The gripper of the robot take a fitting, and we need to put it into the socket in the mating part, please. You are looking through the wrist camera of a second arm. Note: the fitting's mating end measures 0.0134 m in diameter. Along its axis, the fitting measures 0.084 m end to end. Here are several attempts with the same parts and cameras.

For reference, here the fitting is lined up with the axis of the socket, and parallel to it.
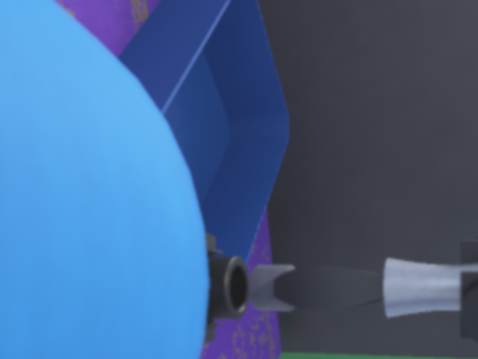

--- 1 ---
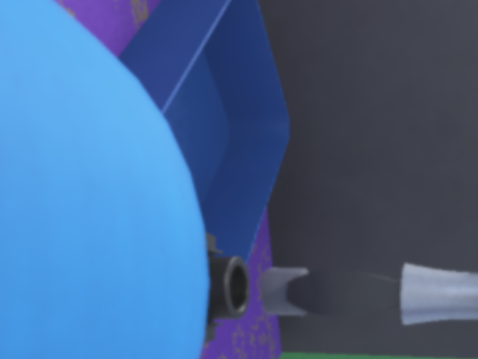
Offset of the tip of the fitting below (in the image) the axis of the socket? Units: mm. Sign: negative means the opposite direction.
+1
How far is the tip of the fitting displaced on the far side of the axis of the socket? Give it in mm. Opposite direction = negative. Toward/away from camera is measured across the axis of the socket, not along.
-4
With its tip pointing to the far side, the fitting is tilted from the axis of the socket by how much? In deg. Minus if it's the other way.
+0.3
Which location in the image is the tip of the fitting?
(268, 291)
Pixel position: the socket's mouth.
(239, 288)
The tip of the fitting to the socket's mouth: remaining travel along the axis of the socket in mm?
11 mm

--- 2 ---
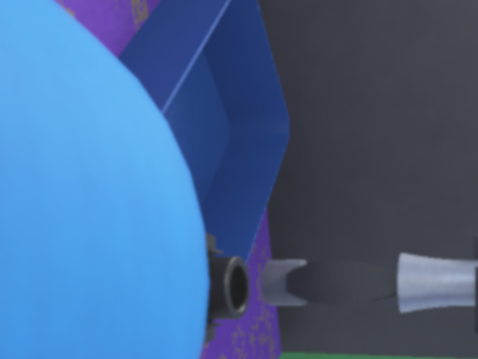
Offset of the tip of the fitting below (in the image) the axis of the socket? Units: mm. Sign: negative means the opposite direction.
-2
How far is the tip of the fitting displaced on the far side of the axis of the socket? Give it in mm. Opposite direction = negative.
0
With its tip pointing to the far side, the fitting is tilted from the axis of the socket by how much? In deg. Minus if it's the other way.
0.0
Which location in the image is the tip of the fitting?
(268, 282)
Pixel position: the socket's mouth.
(239, 288)
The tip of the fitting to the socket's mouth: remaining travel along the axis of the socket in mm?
9 mm

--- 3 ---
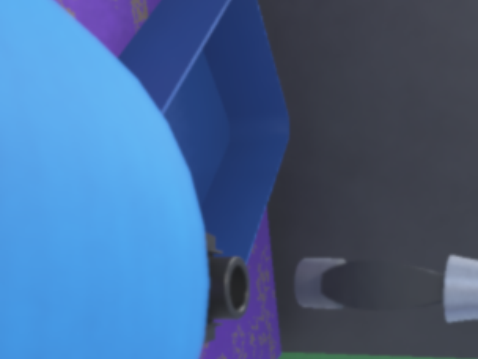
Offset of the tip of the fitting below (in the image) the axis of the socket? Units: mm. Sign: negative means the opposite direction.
-2
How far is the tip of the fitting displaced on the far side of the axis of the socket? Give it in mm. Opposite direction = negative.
-9
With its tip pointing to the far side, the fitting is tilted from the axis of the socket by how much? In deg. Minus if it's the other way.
+6.5
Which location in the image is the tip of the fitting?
(303, 282)
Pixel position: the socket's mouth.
(239, 288)
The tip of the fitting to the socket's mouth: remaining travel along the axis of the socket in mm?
23 mm

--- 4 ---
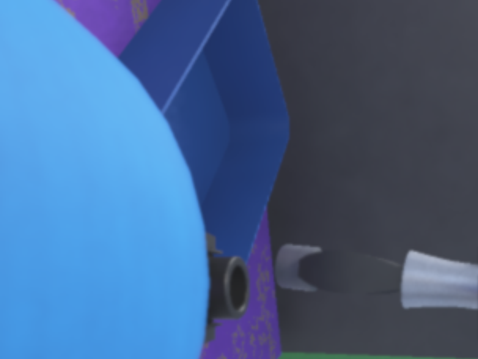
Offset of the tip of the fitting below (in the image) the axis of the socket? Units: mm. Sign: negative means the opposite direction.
-7
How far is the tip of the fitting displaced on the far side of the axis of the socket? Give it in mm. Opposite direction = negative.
+10
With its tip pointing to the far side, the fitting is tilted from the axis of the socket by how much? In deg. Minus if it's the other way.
+4.9
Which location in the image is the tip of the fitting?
(283, 265)
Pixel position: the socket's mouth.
(239, 288)
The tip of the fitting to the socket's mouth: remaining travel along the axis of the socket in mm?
11 mm

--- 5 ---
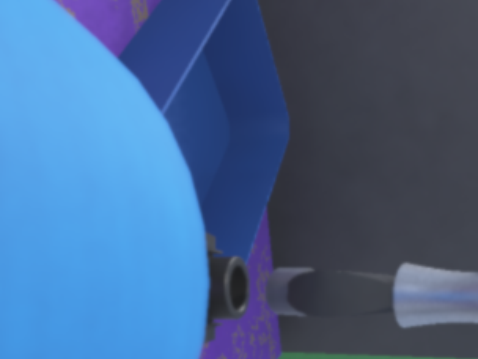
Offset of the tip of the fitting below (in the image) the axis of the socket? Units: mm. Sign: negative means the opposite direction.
+1
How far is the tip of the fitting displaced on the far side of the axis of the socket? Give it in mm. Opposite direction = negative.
-1
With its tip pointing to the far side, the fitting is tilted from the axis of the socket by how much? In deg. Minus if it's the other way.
+14.0
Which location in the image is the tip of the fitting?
(277, 291)
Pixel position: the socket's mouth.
(239, 288)
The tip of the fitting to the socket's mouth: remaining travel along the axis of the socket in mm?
13 mm

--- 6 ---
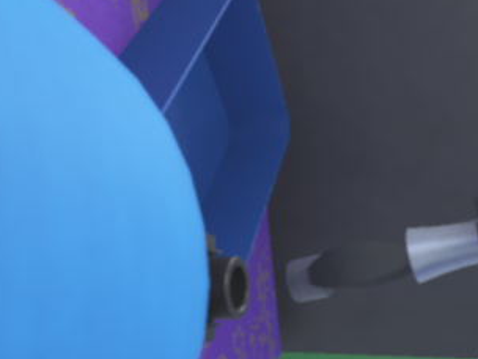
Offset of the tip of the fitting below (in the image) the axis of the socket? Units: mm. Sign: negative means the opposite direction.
-2
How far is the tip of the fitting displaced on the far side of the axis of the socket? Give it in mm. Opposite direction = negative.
+15
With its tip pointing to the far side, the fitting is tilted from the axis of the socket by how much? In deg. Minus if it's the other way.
+5.8
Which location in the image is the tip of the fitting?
(294, 282)
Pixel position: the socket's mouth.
(239, 288)
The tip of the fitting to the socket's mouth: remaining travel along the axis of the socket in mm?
13 mm

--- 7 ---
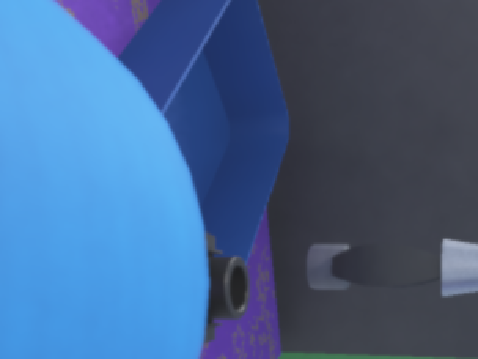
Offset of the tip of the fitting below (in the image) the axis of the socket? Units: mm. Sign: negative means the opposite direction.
-6
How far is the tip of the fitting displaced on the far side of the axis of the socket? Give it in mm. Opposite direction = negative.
+10
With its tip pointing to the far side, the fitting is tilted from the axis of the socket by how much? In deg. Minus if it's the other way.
+1.0
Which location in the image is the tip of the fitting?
(312, 266)
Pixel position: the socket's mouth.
(239, 288)
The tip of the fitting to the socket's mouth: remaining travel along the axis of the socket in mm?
20 mm
